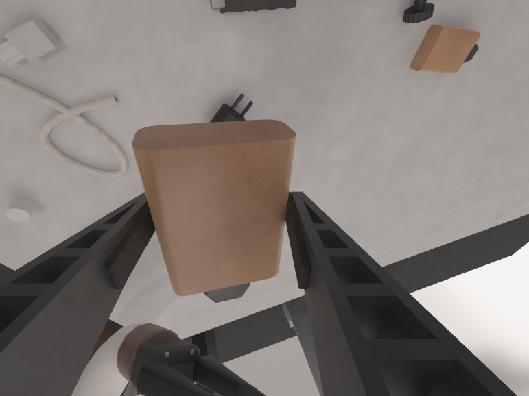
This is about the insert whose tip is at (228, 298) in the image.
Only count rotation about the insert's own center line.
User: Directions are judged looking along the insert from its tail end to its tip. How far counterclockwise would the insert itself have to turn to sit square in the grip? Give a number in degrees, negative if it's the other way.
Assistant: -15

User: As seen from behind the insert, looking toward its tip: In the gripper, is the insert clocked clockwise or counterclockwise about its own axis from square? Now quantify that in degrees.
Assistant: Counterclockwise, 15°

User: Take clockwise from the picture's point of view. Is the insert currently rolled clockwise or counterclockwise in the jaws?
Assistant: Counterclockwise
